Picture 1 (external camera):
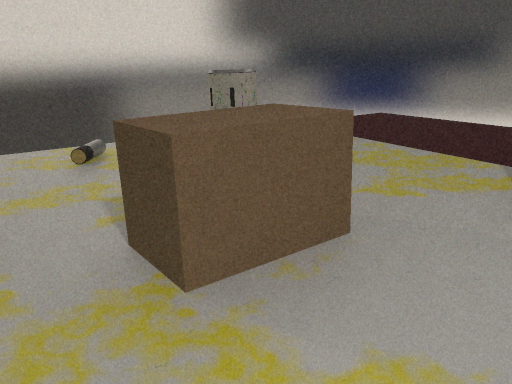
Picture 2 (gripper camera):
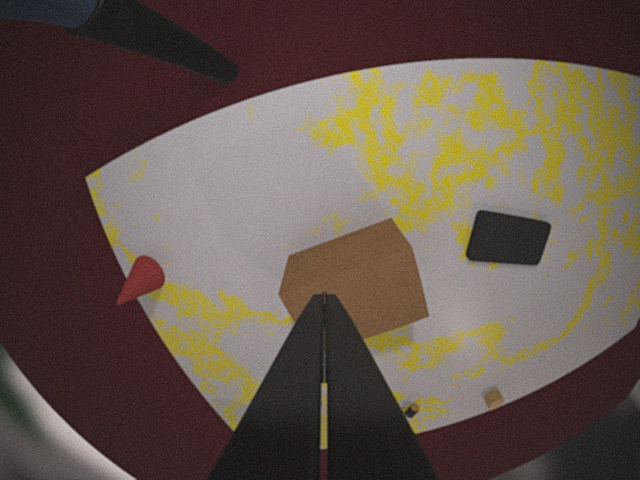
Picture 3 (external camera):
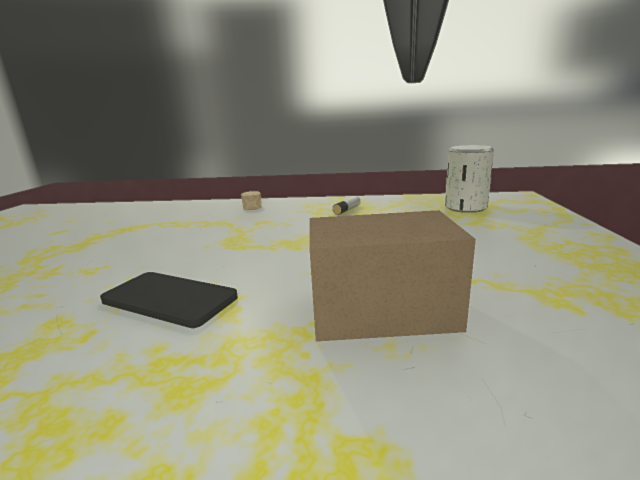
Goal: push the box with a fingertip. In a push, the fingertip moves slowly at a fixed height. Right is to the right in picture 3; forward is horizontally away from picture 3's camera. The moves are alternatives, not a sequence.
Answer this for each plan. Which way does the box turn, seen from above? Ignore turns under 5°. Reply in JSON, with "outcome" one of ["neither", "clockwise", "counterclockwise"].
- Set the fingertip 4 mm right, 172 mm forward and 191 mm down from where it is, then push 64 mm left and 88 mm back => {"outcome": "counterclockwise"}
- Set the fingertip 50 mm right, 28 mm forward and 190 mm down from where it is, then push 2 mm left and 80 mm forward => {"outcome": "counterclockwise"}
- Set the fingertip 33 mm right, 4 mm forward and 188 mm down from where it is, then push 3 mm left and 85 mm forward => {"outcome": "counterclockwise"}
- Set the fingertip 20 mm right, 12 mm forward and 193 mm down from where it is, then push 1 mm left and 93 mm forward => {"outcome": "counterclockwise"}
